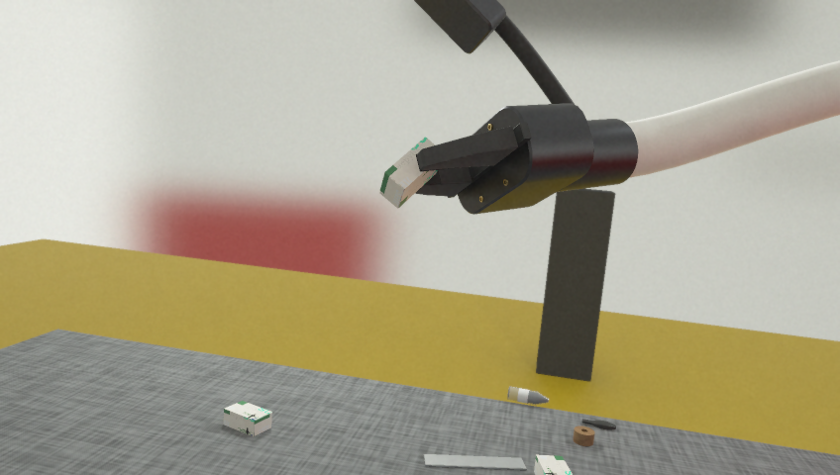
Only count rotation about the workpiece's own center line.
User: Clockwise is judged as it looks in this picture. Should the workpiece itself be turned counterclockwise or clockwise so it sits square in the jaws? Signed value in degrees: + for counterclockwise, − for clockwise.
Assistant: -15

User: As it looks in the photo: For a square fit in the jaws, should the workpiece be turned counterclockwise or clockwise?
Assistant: clockwise

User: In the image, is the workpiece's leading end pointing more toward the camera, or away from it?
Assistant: toward

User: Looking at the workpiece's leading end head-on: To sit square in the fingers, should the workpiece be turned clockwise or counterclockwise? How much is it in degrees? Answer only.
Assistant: 15 degrees clockwise
